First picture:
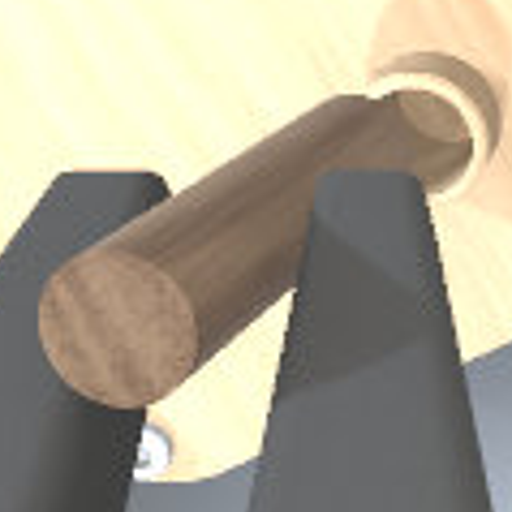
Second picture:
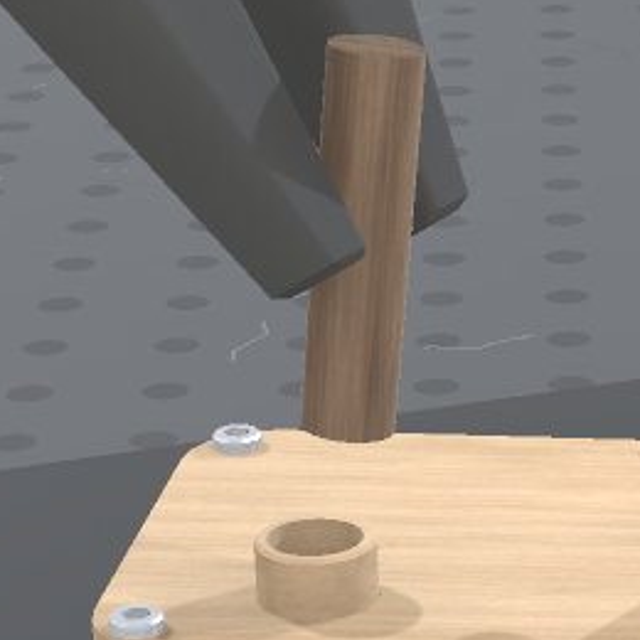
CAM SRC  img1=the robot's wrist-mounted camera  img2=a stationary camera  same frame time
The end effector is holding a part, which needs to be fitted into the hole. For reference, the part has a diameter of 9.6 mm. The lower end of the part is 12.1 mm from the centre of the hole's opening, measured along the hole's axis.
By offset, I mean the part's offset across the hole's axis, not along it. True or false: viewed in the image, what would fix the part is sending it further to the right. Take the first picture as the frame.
True
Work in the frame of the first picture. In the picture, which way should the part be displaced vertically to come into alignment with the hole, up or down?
Down
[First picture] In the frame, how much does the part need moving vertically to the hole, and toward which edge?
3 mm, toward the bottom edge
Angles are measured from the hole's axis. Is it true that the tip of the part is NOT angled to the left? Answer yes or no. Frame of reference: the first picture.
yes
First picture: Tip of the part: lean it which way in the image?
Left
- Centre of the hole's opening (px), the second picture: (315, 537)
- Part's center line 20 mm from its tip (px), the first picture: (252, 230)
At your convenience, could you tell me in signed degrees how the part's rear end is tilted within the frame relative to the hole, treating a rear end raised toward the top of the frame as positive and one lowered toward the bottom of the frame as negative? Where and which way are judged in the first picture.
+4°
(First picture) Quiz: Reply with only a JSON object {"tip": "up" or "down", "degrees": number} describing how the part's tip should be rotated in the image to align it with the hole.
{"tip": "up", "degrees": 4}
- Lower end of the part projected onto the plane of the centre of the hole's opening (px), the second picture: (352, 537)
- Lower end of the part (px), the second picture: (347, 427)
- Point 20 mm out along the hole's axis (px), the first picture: (357, 230)
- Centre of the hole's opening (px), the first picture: (415, 143)
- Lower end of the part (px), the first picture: (355, 153)
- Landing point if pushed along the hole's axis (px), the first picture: (391, 106)
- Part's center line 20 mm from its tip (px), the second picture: (362, 235)
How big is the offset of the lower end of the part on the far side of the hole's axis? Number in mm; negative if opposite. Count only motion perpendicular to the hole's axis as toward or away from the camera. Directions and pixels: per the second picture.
-1
